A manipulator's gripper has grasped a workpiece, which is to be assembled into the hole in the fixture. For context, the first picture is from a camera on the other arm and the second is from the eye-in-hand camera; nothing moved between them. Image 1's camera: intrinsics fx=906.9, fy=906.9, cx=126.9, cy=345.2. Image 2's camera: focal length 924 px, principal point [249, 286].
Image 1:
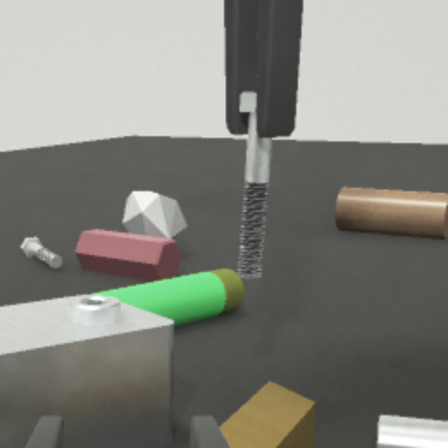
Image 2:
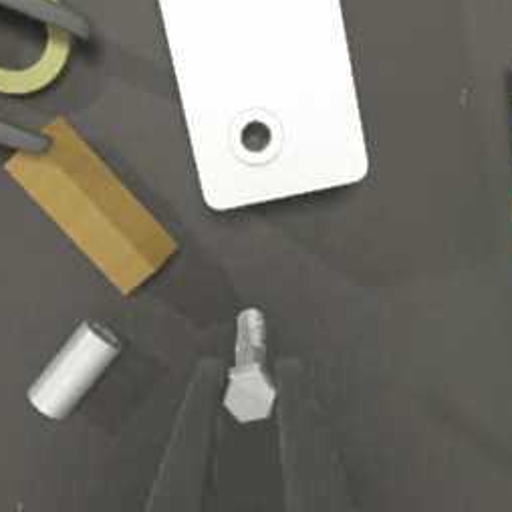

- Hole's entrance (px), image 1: [94, 301]
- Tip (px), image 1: [249, 276]
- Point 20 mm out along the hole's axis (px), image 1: [93, 215]
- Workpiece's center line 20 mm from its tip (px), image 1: [255, 195]
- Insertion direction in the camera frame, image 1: [0.00, 0.96, 0.28]
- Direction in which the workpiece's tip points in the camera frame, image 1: [-0.04, 0.96, 0.27]
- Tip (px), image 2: [251, 321]
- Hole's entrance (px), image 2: [255, 136]
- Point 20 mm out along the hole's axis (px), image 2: [256, 145]
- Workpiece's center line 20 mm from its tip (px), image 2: [250, 352]
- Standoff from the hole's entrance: 2.9 mm
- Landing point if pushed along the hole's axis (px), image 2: [251, 317]
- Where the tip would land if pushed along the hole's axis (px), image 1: [248, 288]

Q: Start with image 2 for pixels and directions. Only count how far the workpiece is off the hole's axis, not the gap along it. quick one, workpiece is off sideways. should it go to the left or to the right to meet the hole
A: to the right

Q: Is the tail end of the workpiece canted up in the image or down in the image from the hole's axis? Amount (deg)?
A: Down, 2°

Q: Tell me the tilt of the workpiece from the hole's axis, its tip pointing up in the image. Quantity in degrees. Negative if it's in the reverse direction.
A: 2

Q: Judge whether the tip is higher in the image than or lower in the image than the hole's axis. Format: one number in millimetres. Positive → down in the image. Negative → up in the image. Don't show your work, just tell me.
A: 40.5

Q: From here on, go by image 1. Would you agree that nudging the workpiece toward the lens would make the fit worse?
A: No
